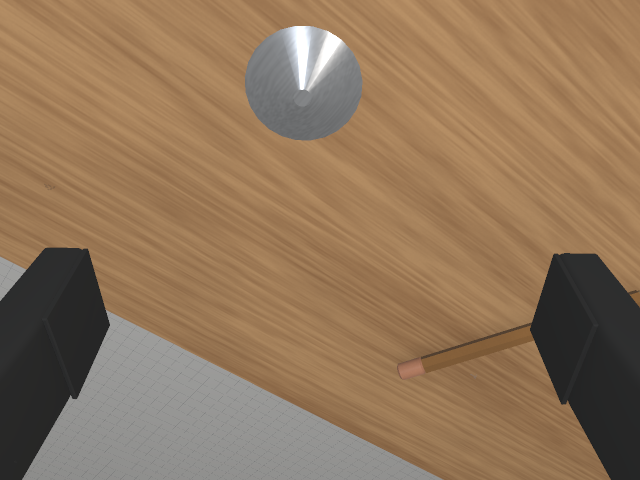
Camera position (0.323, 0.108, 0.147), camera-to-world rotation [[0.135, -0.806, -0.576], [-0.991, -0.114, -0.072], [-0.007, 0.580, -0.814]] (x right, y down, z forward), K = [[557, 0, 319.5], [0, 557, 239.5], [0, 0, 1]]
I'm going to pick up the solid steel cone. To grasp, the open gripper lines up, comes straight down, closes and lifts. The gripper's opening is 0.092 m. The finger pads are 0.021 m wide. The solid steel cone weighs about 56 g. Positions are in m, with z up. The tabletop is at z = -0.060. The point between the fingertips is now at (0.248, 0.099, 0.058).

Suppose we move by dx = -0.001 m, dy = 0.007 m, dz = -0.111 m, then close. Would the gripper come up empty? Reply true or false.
true

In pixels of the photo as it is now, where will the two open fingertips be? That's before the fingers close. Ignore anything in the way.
(179, 92) and (427, 95)

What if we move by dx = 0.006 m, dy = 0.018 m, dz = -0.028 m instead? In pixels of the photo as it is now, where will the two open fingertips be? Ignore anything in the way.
(61, 187) and (442, 191)

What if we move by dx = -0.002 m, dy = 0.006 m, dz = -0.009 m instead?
(85, 267) and (496, 272)
